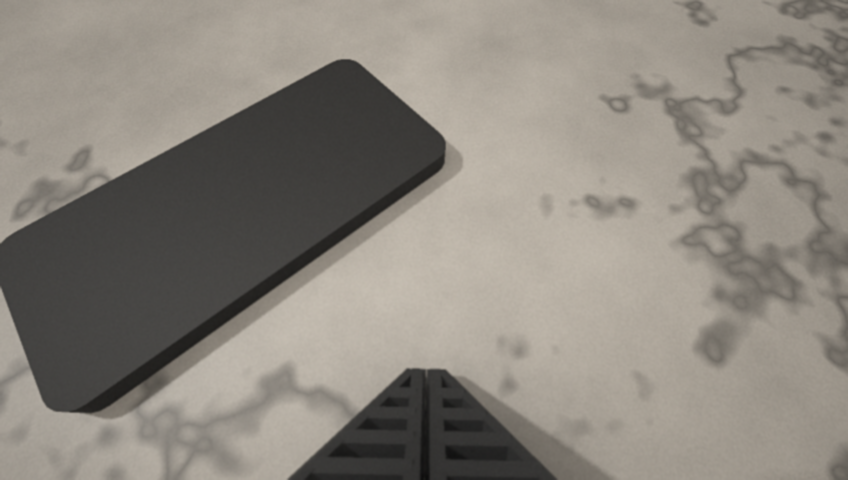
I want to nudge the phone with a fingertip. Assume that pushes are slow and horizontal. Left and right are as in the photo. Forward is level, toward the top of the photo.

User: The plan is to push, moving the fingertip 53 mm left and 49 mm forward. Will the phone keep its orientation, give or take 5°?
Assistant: Yes.
